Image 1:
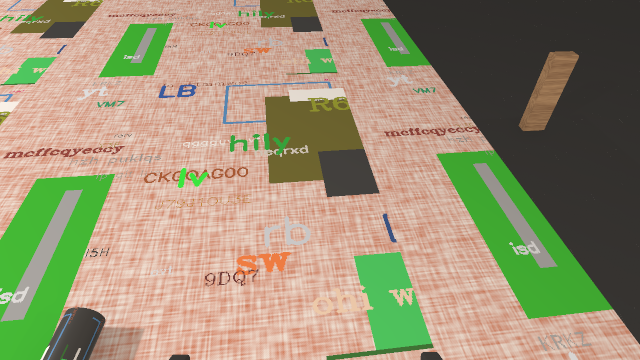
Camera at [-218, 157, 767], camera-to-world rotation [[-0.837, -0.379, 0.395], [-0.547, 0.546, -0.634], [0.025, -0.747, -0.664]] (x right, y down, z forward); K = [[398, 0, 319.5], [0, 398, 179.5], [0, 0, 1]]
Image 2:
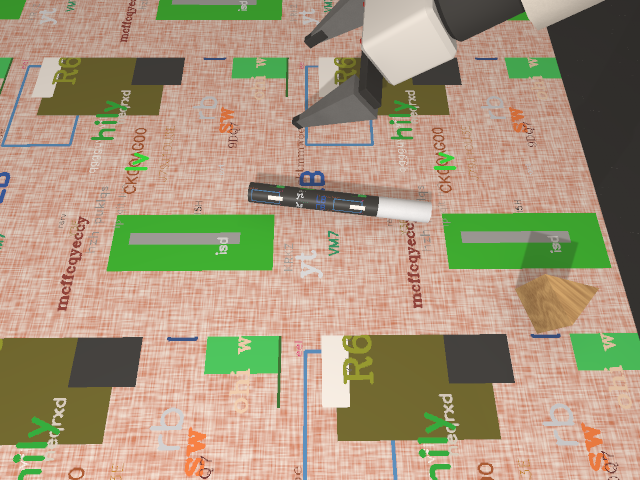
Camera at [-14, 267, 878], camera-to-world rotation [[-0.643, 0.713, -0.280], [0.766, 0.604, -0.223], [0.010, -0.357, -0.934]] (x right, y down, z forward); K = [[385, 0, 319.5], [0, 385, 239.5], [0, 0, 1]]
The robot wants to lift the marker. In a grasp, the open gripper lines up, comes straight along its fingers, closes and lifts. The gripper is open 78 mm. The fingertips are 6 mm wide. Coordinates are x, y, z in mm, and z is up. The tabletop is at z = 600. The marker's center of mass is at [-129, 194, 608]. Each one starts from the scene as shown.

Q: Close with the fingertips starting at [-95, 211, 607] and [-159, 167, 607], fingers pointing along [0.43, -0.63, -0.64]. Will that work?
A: Yes

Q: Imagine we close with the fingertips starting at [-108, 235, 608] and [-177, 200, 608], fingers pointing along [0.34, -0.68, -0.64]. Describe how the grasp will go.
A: It's held firmly, and lifts cleanly.

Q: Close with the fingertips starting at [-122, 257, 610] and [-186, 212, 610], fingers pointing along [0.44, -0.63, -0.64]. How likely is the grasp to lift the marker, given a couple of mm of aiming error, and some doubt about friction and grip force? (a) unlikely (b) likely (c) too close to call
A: b

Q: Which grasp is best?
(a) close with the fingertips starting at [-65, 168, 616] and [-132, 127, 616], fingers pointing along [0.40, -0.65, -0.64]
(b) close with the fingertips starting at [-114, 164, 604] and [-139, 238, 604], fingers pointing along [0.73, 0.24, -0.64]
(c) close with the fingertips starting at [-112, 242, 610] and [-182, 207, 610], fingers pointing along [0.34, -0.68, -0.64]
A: (c)

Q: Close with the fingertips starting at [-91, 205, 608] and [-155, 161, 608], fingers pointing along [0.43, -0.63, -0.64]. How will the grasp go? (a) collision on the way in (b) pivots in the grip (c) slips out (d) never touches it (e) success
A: e

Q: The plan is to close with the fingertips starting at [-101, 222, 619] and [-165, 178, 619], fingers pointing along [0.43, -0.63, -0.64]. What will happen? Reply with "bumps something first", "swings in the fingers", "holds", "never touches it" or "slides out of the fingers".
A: slides out of the fingers

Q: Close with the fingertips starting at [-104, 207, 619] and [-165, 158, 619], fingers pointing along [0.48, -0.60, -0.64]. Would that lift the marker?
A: No.

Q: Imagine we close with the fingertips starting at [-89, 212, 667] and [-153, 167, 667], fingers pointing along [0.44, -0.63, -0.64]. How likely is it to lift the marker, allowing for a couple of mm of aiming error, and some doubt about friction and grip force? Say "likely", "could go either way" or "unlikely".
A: unlikely

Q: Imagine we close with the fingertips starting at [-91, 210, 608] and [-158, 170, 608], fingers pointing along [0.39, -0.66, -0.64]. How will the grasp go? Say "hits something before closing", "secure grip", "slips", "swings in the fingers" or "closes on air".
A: secure grip
